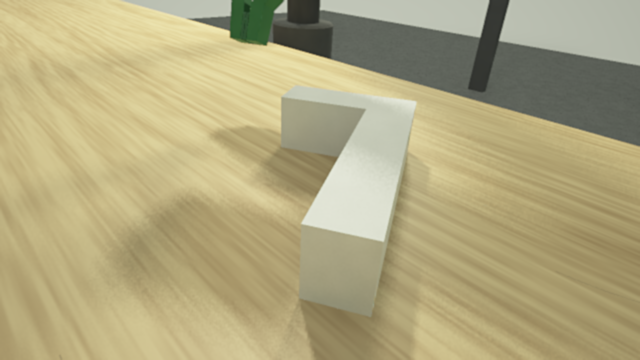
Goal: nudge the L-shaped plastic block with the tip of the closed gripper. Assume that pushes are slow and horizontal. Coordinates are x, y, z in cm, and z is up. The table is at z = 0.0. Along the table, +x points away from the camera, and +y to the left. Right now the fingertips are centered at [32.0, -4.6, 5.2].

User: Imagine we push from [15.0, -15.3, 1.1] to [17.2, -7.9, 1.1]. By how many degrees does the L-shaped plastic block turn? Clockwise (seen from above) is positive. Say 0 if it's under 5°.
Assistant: 36
